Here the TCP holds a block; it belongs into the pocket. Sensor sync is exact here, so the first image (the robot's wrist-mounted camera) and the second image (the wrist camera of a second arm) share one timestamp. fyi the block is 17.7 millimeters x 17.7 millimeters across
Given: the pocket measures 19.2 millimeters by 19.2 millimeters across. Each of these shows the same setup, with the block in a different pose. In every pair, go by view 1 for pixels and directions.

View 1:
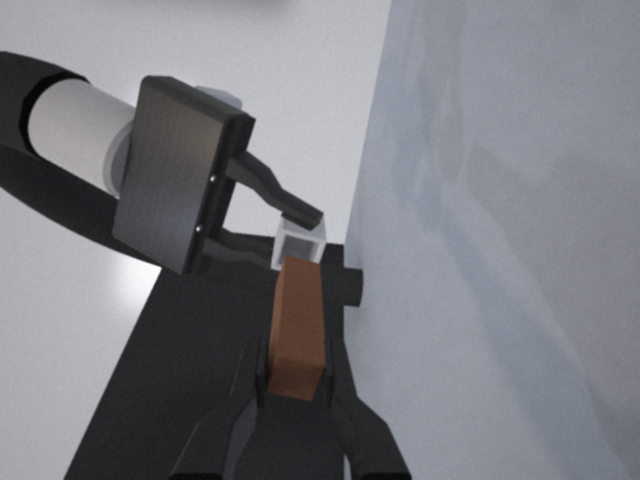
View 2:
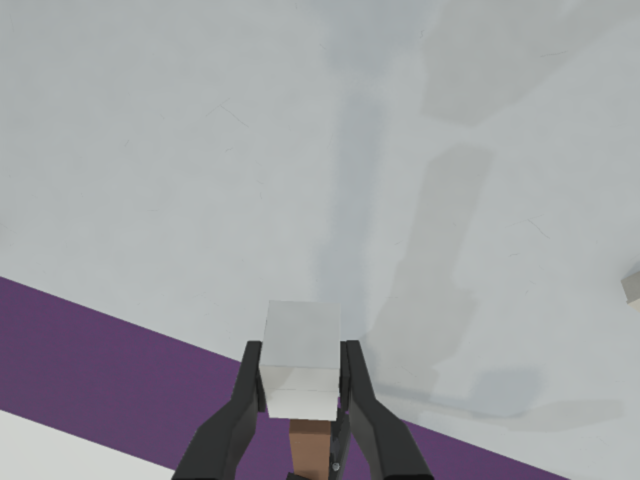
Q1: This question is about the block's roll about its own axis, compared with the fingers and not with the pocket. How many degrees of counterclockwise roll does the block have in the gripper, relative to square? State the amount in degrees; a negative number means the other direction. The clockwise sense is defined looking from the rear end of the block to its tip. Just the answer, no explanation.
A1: -15

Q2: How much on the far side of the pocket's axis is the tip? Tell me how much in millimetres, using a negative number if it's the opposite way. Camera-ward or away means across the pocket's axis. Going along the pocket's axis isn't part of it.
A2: -2

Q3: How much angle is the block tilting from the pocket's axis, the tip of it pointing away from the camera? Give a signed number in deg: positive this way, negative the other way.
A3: 0
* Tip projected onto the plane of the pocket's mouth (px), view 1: (298, 251)
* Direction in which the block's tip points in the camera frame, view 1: [-0.03, -0.44, 0.90]
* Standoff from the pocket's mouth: 24 mm

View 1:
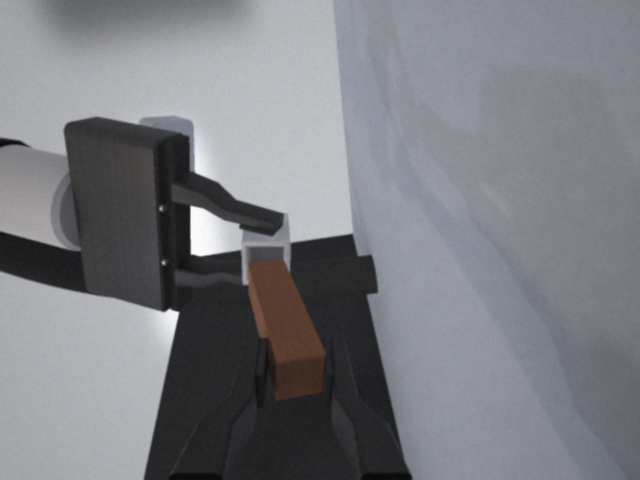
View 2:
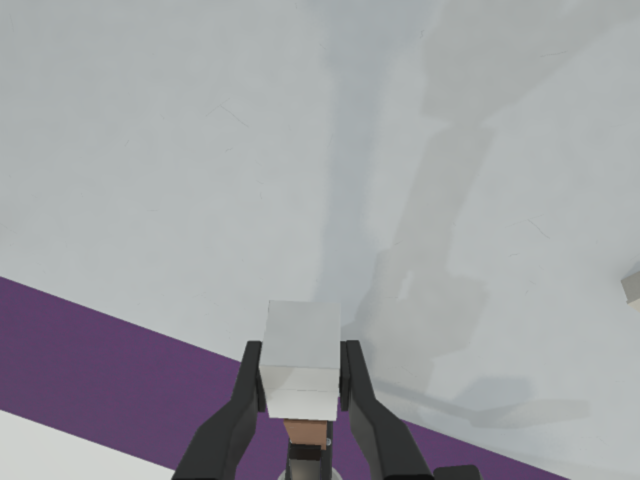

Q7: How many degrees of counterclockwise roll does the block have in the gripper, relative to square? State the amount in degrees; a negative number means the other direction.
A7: 0

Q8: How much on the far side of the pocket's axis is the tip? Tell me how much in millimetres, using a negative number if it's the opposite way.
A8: 0
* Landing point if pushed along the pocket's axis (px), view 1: (266, 263)
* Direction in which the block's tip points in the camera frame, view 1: [-0.28, -0.42, 0.87]
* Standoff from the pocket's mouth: 13 mm

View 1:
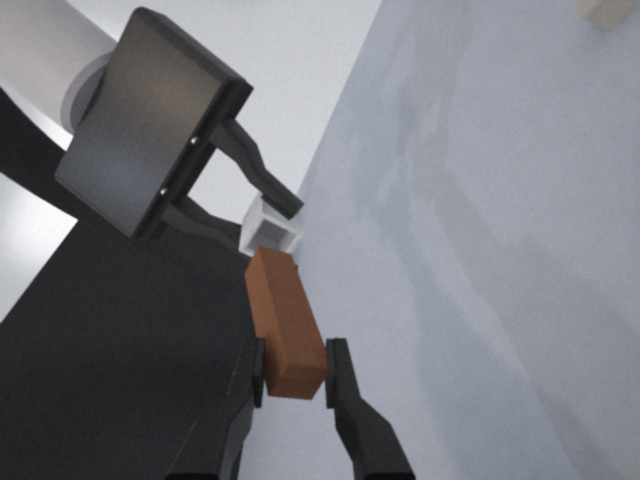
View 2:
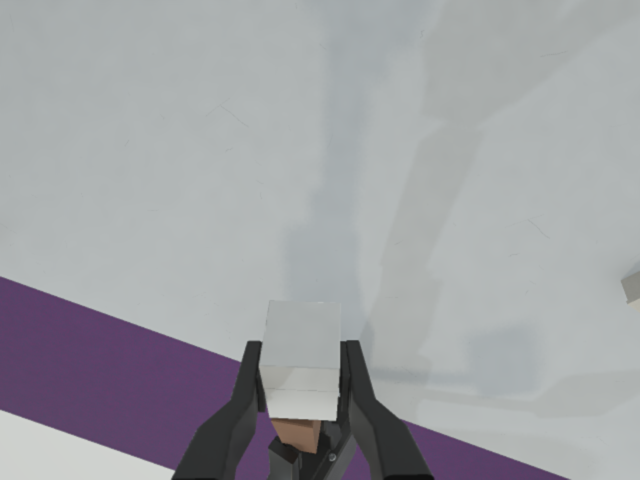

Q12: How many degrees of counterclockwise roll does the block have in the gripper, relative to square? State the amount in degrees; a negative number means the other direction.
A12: -23

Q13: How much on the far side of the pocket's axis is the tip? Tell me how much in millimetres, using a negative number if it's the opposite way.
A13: +4

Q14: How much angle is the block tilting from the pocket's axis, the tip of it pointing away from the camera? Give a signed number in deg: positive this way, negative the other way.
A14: -5
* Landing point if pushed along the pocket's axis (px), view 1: (267, 248)
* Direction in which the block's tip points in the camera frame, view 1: [-0.26, -0.53, 0.81]
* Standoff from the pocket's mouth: 15 mm

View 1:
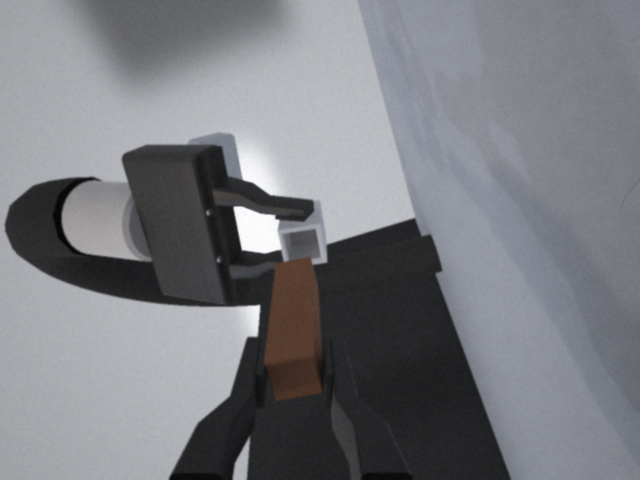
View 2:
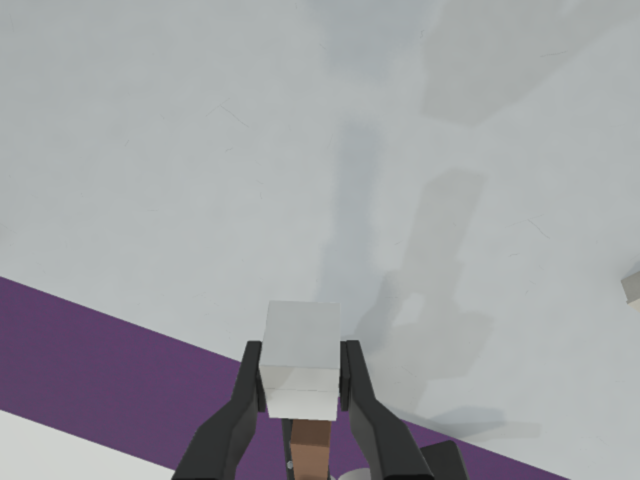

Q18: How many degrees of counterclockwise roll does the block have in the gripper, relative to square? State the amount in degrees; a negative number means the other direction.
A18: +14

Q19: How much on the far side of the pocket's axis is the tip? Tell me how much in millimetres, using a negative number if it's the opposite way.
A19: -2

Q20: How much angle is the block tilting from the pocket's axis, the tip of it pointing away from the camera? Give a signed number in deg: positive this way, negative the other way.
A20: 0
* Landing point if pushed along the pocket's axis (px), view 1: (299, 243)
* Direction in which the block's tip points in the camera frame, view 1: [-0.04, -0.43, 0.90]
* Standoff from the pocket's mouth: 36 mm

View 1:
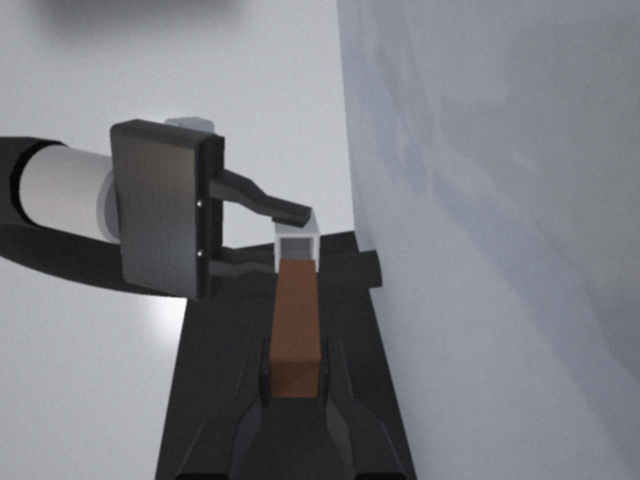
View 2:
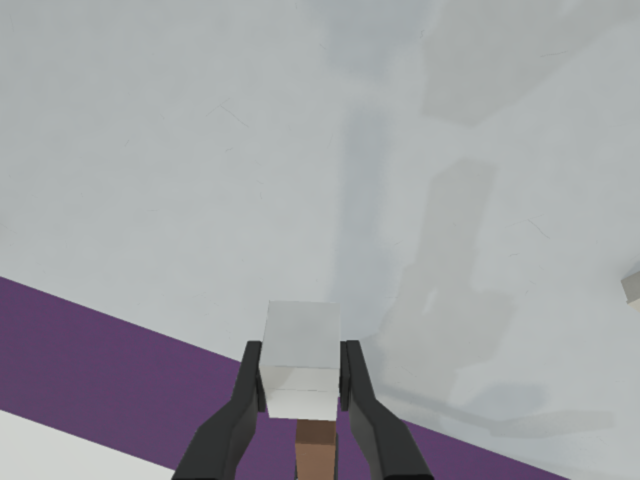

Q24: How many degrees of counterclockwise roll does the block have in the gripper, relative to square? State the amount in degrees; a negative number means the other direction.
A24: 0

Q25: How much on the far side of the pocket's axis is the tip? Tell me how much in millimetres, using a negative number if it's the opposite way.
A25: -5

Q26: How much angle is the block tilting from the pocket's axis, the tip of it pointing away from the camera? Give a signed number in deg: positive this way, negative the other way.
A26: +1
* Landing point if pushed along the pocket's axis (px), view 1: (293, 246)
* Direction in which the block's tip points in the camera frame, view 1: [-0.04, -0.43, 0.90]
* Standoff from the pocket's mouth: 32 mm
